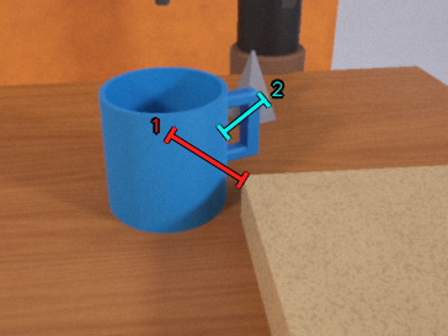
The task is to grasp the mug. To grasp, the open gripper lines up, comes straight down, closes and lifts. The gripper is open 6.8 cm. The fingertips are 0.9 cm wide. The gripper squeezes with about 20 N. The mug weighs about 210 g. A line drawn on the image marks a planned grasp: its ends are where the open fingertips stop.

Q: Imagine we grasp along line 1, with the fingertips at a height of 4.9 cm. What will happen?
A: It's held firmly, and lifts cleanly.
